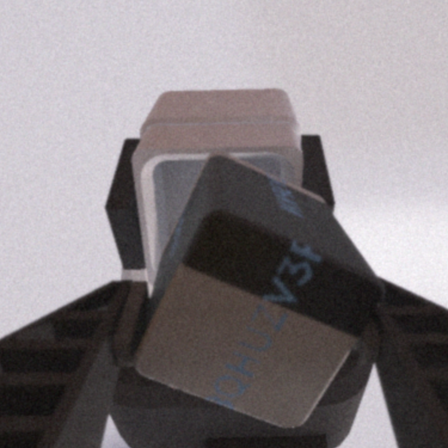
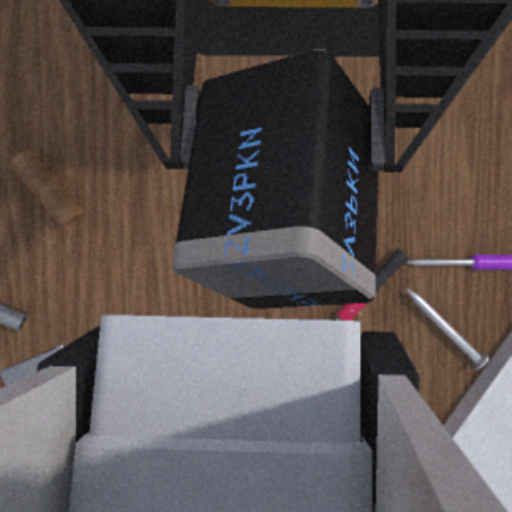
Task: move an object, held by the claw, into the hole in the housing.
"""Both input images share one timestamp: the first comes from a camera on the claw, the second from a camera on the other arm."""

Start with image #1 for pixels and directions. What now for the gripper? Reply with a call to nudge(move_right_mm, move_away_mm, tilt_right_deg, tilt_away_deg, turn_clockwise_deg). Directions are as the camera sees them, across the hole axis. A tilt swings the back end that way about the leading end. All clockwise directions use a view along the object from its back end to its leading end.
nudge(-4.9, 2.3, -2, 9, -28)

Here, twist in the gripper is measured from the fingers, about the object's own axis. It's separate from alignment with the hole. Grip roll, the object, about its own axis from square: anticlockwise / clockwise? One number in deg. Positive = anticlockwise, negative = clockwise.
-27

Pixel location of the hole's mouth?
[220, 222]

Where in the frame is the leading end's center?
[243, 229]

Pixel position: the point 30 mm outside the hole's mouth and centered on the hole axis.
[213, 314]

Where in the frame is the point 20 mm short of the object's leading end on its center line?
[249, 274]

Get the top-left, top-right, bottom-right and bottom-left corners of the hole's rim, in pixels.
[148, 164], [286, 161], [283, 274], [161, 276]

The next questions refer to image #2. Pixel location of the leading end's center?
[276, 286]

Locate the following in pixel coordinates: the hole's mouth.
[243, 325]

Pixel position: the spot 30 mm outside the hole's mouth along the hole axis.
[251, 148]

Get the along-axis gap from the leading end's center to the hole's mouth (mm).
6.6

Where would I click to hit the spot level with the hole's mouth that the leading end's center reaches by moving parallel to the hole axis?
[275, 327]

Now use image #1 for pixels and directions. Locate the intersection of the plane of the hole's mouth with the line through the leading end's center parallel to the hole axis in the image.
[242, 214]

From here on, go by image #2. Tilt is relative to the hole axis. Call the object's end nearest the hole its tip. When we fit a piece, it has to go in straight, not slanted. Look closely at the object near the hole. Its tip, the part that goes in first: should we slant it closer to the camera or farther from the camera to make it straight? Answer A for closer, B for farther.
B
